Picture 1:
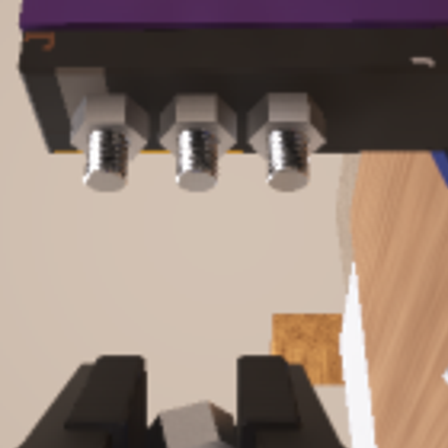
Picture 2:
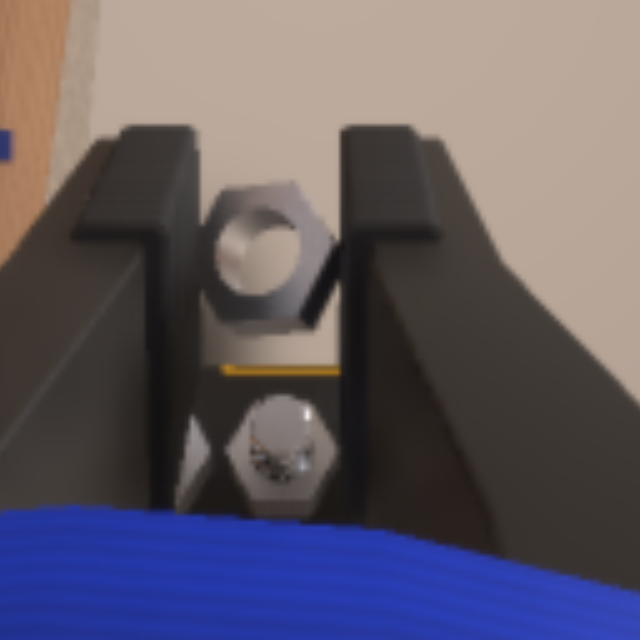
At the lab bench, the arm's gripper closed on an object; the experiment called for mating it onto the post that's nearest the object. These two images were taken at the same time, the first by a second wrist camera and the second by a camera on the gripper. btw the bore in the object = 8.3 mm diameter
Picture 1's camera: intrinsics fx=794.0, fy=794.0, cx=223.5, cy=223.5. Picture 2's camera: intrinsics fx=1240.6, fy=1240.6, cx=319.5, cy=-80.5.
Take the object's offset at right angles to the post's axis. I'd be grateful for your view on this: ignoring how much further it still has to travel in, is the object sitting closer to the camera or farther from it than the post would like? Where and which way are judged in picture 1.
closer
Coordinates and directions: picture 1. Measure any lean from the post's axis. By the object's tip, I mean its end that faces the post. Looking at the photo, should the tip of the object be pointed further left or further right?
It should be pointed further right.
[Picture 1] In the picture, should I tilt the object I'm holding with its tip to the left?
No
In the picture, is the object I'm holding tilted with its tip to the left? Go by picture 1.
Yes
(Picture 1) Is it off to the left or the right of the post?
left
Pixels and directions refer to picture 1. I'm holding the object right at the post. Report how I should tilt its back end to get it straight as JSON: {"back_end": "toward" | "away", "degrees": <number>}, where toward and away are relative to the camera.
{"back_end": "away", "degrees": 13}
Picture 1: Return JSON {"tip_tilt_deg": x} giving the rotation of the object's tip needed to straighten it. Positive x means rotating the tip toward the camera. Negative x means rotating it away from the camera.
{"tip_tilt_deg": 13}
